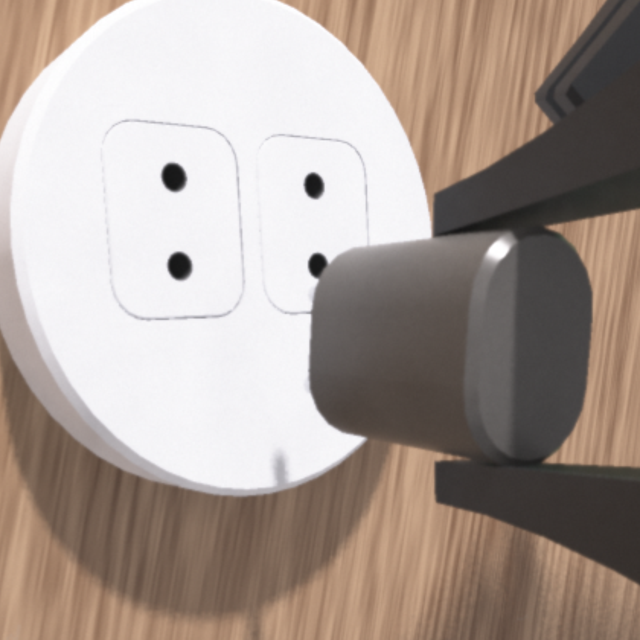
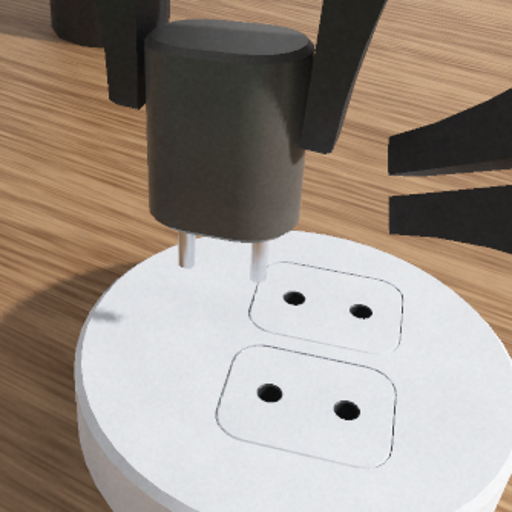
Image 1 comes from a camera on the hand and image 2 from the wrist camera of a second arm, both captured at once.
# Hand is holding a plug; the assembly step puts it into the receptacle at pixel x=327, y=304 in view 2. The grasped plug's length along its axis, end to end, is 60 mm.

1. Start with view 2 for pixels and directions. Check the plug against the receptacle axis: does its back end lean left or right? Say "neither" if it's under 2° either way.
Left
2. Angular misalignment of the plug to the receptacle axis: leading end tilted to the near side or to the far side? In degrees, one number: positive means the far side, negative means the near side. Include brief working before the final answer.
If it were straight, the plug would be seen about 52° from end-on
It's seen about 57° from end-on
Its back end leans 57 - 52 = 5° to the far side, so its leading end points to the near side
Answer: -5
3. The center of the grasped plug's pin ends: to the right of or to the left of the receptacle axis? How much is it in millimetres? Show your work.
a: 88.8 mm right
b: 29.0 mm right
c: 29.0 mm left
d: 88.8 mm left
Leading end at x=222, y=272, receptacle at x=327, y=304
Gap along the axis ≈ 19.9 mm
Pushed straight in, it lands at x=217, y=330
Its miss has a component of 105.4 px left
Scale that way ≈ 3.64 px/mm
Offset = 105.4 / 3.64 = 29.0 mm
Answer: c
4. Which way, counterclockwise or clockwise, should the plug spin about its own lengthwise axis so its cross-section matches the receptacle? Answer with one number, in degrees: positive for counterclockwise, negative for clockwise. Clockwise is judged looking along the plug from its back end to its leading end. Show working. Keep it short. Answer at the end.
Across its leading end, its midline runs from x=179, y=263 to x=266, y=281
Matched to the receptacle, that would run from x=178, y=265 to x=267, y=279
So it's rolled about 5° clockwise
Answer: 5
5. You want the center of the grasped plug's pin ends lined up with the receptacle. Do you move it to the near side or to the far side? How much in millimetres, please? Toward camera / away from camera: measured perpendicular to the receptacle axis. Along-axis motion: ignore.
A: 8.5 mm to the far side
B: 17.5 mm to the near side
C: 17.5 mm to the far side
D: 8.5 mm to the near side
C
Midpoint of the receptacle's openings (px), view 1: x=177, y=222
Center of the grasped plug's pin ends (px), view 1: x=313, y=339
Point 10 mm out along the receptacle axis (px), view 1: x=200, y=214
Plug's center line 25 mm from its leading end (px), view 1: x=388, y=343
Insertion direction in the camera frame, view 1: [-0.54, -0.05, 0.84]
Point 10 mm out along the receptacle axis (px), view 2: x=332, y=277
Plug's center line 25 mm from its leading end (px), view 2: x=224, y=183
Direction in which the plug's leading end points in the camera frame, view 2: [-0.01, 0.85, 0.53]
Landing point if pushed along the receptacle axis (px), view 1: x=260, y=343
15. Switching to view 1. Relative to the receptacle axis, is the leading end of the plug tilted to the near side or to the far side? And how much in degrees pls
4° to the far side
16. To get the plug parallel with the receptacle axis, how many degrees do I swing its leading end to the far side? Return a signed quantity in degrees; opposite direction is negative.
-4
